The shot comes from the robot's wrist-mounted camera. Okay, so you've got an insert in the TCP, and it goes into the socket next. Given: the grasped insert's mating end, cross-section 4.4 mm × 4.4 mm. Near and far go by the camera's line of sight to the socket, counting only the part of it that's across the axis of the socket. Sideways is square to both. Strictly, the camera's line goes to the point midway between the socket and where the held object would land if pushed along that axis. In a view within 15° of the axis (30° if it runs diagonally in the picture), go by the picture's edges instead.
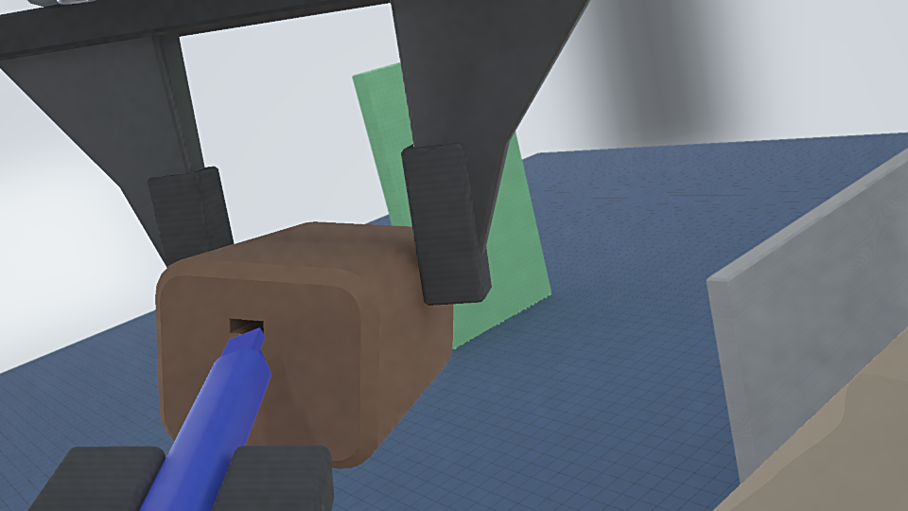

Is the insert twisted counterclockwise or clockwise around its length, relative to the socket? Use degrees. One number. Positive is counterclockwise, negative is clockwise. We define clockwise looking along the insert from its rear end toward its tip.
22
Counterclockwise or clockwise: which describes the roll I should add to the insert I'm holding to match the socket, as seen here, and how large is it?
Clockwise, 22°.
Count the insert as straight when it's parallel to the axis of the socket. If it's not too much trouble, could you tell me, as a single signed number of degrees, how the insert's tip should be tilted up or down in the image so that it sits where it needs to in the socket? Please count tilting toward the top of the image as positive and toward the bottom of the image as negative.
-18°
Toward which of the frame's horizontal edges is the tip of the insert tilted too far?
Toward the top edge
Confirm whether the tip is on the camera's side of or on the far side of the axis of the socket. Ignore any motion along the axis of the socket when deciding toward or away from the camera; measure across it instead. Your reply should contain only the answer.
Camera's side
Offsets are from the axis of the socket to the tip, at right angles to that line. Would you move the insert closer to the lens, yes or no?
No
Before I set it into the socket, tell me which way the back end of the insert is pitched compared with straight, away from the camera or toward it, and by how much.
Toward the camera by 5°
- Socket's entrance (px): (246, 337)
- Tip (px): (253, 346)
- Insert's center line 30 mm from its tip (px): (185, 501)
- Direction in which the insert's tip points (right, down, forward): [0.00, -0.39, 0.92]
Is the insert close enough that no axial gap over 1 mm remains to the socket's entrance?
No
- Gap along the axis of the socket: 4.0 mm
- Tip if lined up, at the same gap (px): (232, 345)
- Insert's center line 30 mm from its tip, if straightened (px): (107, 430)
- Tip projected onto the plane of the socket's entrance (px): (266, 338)
